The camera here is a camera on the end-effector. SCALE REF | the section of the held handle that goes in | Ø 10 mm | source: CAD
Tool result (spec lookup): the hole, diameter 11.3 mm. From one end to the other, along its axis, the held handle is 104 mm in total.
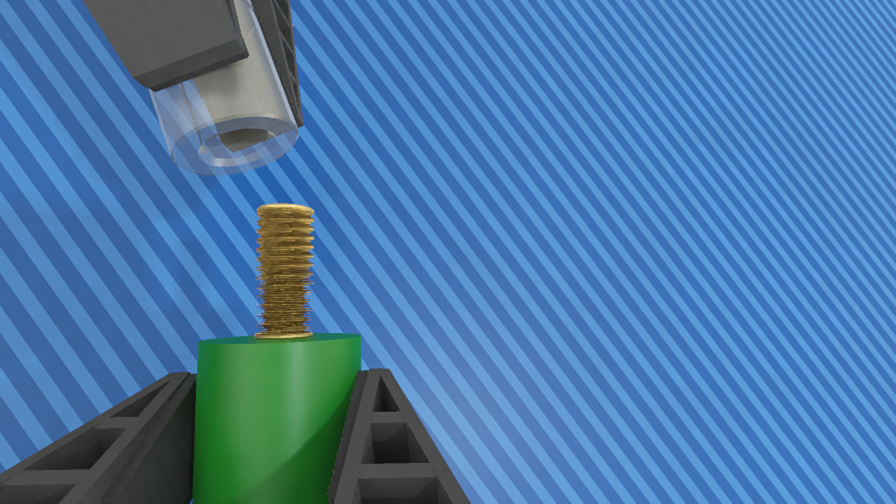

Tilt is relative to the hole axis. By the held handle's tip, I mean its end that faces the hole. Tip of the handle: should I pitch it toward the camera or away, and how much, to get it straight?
Away, 7°
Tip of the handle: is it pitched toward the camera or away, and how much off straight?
Toward, 7°
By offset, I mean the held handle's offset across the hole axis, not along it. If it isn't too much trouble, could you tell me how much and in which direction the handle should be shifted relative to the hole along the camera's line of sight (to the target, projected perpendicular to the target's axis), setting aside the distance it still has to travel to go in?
0.9 mm toward the camera
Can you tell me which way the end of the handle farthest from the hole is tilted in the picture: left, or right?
Left
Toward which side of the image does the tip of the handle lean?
Right
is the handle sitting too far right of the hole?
yes
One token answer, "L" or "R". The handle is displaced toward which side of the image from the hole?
R
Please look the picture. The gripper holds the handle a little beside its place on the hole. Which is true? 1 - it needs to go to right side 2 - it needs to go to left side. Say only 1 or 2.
2
